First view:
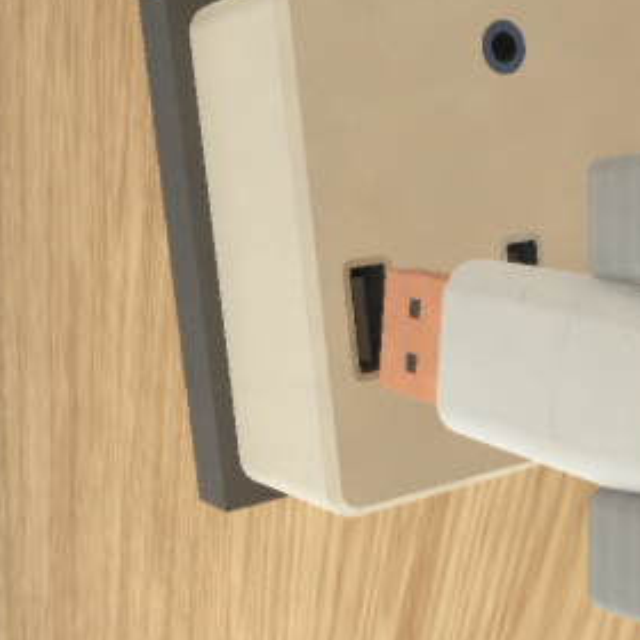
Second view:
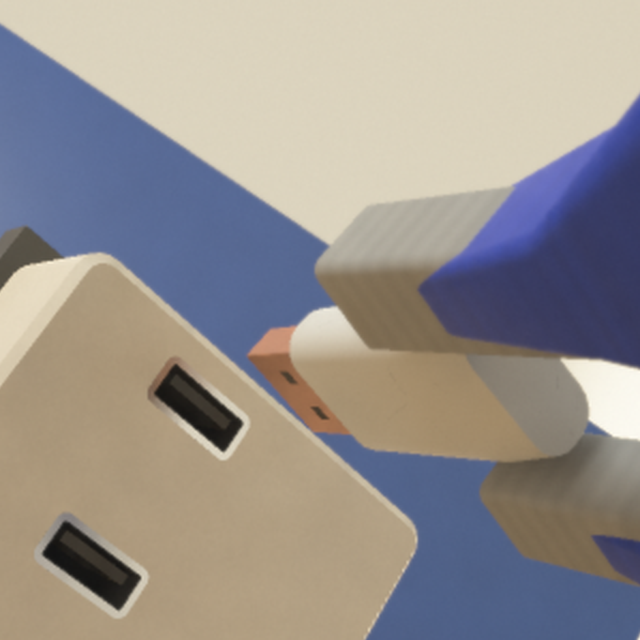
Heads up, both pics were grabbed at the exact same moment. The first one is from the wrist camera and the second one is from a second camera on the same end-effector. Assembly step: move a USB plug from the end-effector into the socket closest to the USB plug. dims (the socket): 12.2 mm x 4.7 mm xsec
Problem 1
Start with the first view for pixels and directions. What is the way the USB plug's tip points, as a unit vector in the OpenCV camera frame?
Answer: [-0.55, -0.12, 0.83]

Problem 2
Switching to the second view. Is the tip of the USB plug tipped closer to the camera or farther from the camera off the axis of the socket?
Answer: Farther

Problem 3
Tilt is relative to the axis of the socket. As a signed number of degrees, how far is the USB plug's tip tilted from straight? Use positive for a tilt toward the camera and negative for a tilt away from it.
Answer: -4°

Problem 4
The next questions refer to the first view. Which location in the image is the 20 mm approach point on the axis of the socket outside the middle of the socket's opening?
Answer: [475, 330]

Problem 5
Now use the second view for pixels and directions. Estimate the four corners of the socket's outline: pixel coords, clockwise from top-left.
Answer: [174, 362], [244, 422], [224, 454], [152, 394]

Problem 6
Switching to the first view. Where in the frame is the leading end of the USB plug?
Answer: [399, 327]

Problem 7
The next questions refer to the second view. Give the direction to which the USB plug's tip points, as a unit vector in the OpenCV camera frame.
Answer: [-0.43, 0.06, 0.90]

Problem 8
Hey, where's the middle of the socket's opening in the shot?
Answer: [199, 408]

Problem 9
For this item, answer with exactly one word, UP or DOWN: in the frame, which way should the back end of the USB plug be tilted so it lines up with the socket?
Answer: DOWN

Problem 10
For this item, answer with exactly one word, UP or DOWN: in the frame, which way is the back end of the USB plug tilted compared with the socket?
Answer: UP

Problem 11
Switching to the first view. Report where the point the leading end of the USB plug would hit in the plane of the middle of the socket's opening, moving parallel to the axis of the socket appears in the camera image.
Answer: [329, 318]

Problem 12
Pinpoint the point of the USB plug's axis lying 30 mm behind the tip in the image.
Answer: [606, 379]

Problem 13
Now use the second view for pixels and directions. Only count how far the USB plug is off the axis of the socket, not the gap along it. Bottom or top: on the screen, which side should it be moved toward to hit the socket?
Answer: bottom

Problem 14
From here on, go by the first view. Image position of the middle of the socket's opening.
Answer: [372, 318]

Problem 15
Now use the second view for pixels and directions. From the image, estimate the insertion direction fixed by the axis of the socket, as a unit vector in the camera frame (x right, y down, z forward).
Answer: [-0.49, 0.02, 0.87]

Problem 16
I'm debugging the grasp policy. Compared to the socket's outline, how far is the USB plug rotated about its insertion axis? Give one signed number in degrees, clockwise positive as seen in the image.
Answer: 8°

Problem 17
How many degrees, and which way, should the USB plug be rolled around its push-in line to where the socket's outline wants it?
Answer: 8° counterclockwise.

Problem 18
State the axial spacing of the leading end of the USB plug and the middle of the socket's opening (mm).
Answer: 14.6 mm

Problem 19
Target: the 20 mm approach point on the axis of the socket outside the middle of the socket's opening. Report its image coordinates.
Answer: [287, 419]

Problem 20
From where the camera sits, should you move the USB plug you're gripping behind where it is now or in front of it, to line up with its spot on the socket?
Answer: In front

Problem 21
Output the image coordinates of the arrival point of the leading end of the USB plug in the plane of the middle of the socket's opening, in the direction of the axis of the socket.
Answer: [228, 376]

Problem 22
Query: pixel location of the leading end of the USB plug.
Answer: [292, 380]

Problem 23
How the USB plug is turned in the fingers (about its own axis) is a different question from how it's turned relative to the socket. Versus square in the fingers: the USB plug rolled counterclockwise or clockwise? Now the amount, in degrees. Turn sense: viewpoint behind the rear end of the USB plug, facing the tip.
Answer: 0°

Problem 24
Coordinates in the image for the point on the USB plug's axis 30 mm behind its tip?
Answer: [456, 378]

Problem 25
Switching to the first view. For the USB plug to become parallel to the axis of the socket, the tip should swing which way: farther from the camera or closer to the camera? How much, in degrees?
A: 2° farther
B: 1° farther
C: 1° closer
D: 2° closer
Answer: A

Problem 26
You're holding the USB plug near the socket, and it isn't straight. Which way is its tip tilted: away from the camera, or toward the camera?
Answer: toward
